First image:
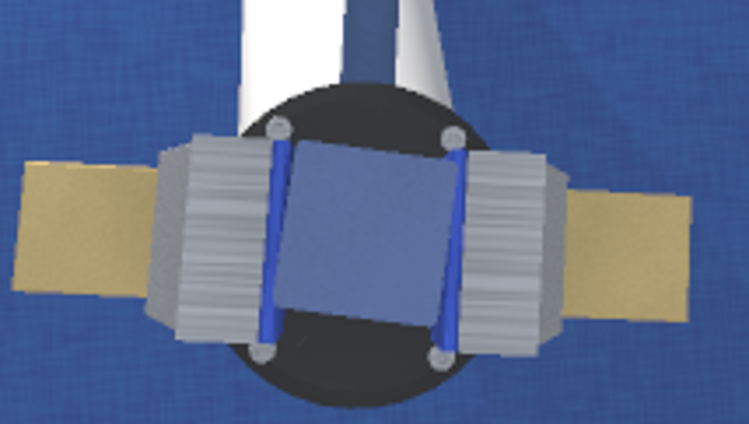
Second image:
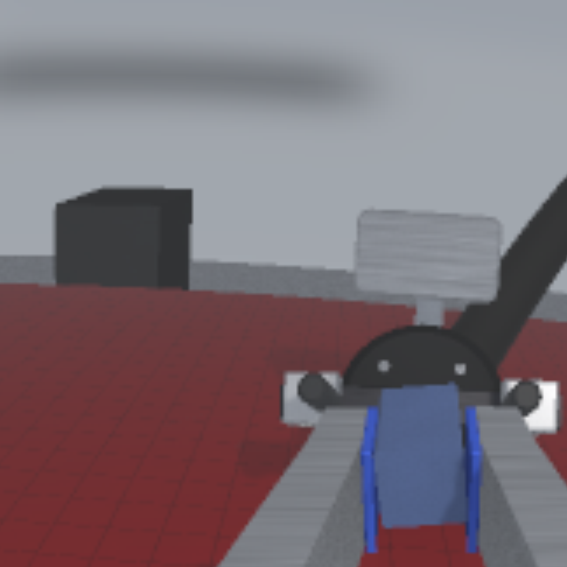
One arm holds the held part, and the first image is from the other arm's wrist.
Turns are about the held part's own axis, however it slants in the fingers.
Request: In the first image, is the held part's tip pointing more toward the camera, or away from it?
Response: toward
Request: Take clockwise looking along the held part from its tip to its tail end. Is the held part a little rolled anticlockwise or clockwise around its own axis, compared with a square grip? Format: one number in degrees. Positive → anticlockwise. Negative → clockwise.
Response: -5
